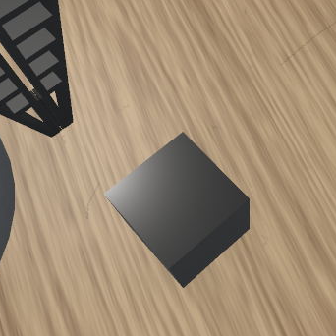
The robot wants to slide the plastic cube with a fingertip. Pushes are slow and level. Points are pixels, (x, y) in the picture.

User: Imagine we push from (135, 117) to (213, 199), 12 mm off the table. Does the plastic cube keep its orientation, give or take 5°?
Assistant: No.
